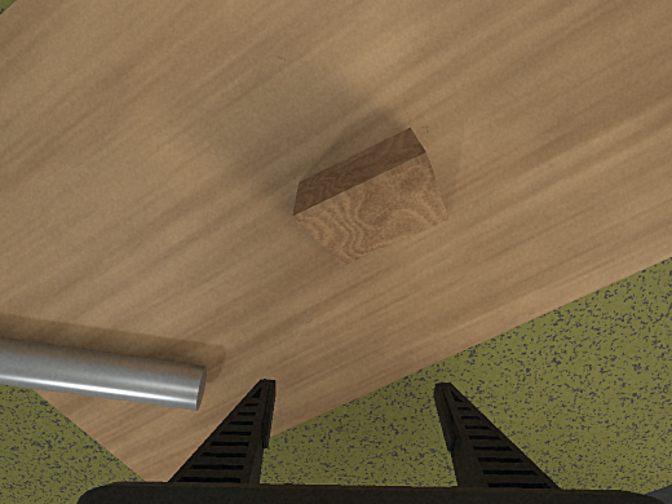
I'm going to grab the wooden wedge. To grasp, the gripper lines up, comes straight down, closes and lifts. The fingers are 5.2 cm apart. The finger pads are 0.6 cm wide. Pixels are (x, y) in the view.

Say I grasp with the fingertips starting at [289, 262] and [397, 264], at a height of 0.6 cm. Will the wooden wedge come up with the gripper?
No.
